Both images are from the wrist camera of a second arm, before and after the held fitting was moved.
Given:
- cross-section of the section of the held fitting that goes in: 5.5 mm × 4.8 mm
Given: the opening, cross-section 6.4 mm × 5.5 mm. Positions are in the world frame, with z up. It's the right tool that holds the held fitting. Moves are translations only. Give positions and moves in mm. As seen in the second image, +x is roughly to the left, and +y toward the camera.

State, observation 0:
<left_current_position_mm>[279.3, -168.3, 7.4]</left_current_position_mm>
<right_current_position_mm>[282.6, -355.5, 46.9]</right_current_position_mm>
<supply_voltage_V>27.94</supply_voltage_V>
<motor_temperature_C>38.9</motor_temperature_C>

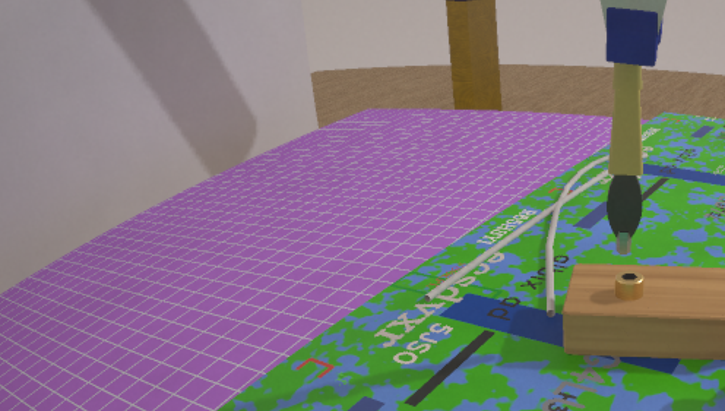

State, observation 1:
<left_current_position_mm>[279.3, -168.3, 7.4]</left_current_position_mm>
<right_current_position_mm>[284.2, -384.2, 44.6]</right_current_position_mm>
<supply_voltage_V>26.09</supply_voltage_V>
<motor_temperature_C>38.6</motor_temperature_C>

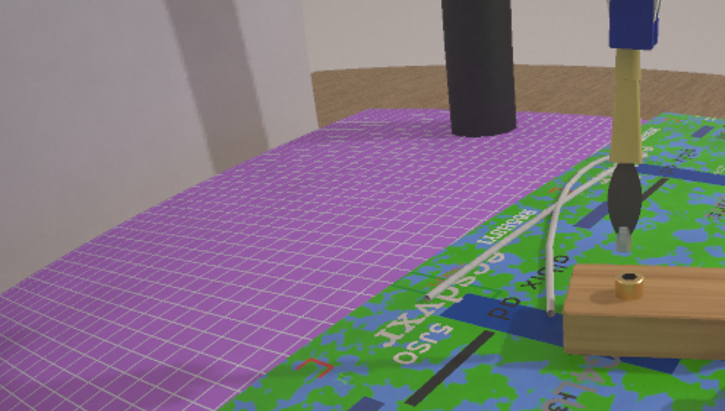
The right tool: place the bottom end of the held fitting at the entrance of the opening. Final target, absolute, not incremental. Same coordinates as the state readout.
[281.8, -384.1, 34.1]
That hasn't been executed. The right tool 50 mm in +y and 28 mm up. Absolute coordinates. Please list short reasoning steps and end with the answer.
Now at [284.2, -384.2, 44.6]
Move by [0.0, 50.0, 28.0]
x: 284.2 + 0.0 = 284.2
y: -384.2 + 50.0 = -334.2
z: 44.6 + 28.0 = 72.6
=> [284.2, -334.2, 72.6]
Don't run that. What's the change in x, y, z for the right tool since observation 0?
[1.6, -28.7, -2.3]
